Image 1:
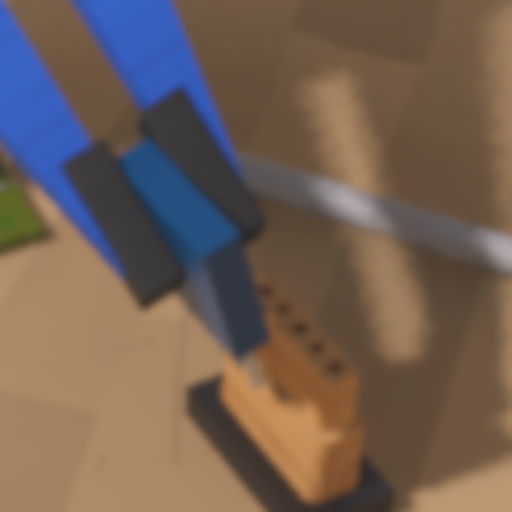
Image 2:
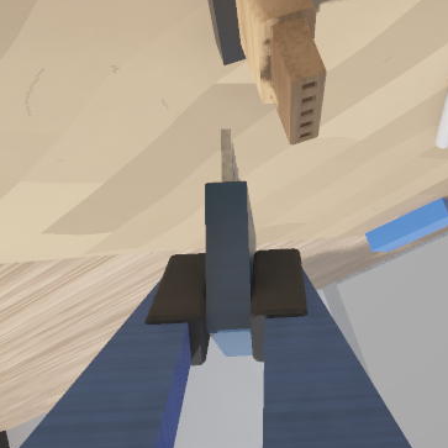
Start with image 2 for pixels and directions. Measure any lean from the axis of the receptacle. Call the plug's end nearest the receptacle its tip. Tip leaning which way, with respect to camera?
Away from the camera.
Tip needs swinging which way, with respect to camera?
Toward the camera.
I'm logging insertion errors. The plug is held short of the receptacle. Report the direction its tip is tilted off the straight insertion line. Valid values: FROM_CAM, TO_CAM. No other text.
FROM_CAM
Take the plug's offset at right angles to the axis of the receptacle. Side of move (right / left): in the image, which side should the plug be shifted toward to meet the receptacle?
Right
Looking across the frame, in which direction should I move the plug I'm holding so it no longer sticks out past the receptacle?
To the right.
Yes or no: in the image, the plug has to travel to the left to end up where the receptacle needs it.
No
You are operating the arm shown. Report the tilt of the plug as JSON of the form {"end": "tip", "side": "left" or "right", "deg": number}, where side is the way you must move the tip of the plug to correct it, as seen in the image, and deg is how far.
{"end": "tip", "side": "left", "deg": 16}
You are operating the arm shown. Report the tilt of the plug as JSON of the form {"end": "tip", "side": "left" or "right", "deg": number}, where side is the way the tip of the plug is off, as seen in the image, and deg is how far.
{"end": "tip", "side": "right", "deg": 16}
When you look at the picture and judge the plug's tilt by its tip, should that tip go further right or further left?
The tip should go further left.
